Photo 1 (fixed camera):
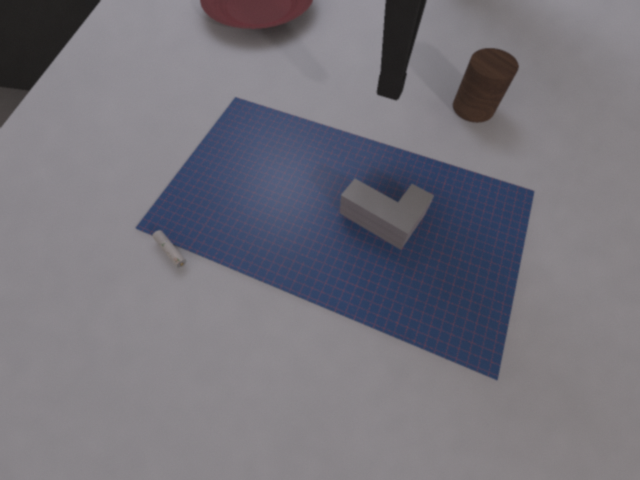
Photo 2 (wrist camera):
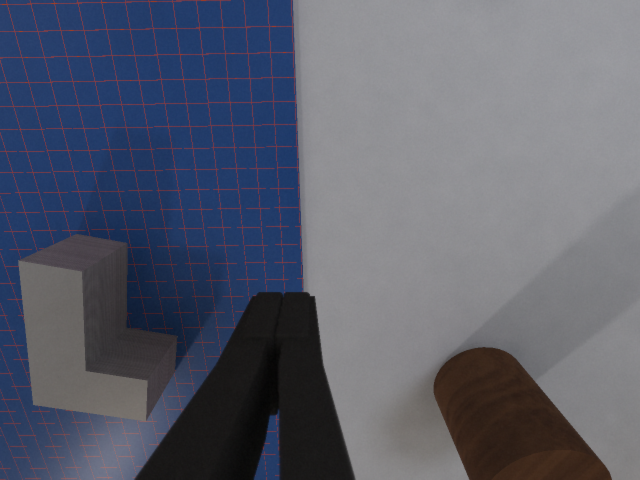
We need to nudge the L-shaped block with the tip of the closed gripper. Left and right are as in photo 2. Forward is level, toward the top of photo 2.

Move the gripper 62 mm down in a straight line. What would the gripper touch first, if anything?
Nothing
